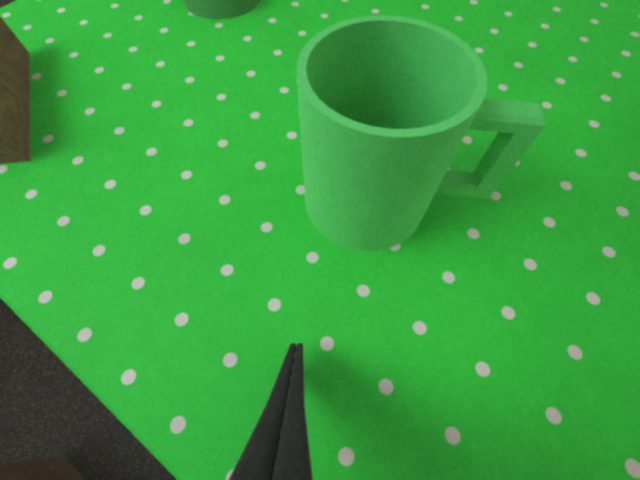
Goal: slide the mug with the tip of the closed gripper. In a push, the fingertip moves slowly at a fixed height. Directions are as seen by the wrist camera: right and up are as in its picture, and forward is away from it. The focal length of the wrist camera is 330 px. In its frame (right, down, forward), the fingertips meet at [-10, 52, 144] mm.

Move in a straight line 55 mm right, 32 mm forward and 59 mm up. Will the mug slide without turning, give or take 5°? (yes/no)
no

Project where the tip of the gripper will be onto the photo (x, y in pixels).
[404, 226]

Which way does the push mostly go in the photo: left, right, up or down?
up

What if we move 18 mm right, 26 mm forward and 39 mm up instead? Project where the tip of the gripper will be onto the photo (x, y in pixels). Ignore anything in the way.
[335, 265]

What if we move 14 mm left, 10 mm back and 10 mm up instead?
[261, 343]
